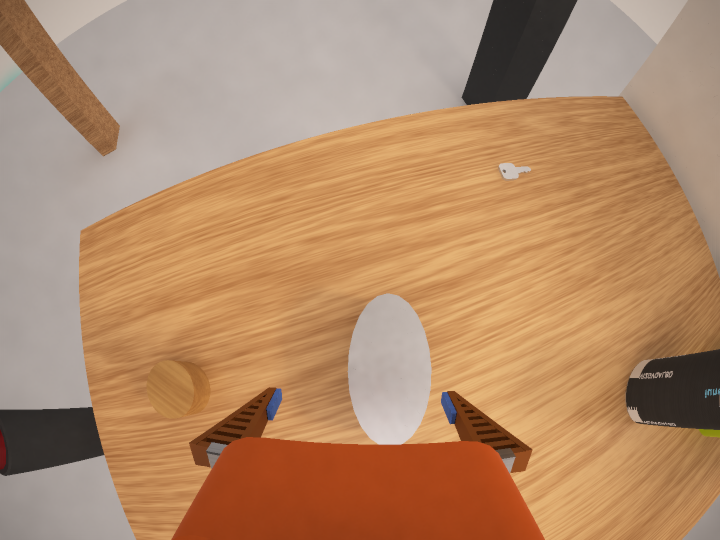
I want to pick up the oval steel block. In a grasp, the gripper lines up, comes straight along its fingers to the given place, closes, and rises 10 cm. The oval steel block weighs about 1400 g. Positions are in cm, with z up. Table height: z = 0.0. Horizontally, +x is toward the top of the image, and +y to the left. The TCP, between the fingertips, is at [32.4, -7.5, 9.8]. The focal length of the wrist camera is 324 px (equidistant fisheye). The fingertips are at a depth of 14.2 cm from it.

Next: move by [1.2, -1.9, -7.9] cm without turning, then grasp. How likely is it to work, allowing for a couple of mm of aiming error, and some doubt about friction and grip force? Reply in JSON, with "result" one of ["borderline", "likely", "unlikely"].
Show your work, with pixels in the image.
Open fingertips: [335, 368] and [440, 368]
Their height above the table: 1.9 cm
Way in: clear.
The fingers overlap it by 2.5 cm from their tips.
Width at the pads: 5.3 cm
Once gripped, the pads press on it head-on.
Weight: about 1400 g
Center of mass: [387, 370]
The pads can hold that.
Answer: {"result": "likely"}

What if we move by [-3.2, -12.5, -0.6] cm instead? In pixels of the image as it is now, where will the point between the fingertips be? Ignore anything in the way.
[581, 429]

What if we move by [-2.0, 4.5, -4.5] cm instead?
[287, 419]

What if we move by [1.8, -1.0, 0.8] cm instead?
[384, 359]

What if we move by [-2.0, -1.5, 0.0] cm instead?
[394, 438]

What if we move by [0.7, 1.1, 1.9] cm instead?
[335, 385]

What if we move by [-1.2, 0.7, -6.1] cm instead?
[349, 405]

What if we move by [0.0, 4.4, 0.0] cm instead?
[269, 394]

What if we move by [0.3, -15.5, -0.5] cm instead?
[616, 364]
